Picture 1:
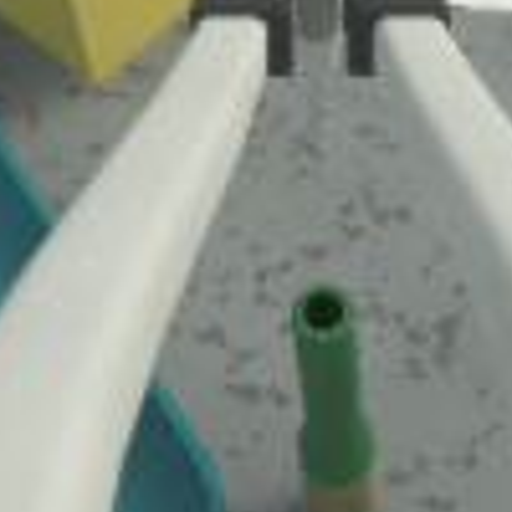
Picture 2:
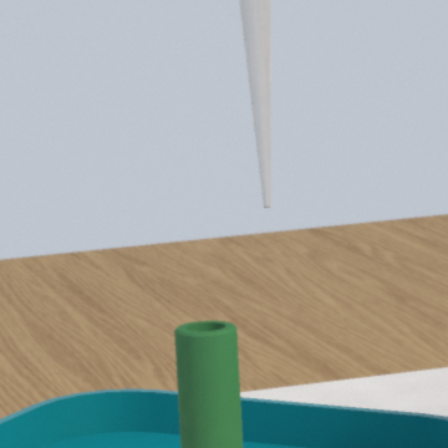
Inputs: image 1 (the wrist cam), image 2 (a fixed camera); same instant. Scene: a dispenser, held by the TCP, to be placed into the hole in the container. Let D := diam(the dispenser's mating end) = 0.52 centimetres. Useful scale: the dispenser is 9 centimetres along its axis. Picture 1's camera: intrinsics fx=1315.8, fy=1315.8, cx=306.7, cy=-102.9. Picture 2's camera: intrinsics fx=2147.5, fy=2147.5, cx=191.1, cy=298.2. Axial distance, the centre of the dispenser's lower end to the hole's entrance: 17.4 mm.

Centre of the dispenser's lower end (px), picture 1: (316, 178)
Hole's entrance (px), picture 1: (323, 311)
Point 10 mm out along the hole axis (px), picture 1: (319, 276)
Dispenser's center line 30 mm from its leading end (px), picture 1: (317, 54)
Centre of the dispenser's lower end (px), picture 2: (267, 207)
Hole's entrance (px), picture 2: (205, 326)
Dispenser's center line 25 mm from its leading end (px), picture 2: (257, 47)
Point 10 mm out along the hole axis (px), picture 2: (202, 263)
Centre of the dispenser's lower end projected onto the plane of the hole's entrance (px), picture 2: (272, 316)
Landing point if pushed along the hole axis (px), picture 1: (322, 242)

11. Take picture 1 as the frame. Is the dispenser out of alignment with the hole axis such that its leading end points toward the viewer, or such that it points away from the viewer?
Away

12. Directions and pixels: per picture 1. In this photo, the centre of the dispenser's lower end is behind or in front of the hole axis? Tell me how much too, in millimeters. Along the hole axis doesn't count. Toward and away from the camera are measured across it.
Behind, 11.6 mm

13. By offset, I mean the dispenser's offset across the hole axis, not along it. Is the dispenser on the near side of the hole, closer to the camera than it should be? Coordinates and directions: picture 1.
No

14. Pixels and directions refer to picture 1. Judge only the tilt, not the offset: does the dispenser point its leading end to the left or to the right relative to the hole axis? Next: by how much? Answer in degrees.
Left, 3°

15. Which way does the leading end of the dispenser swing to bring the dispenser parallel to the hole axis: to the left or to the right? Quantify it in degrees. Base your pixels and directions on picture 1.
Right, 3°

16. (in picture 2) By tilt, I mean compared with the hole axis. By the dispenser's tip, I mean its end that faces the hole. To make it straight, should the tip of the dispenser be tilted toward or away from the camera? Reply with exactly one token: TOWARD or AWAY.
TOWARD

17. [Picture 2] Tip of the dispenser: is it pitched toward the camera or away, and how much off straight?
Away, 4°
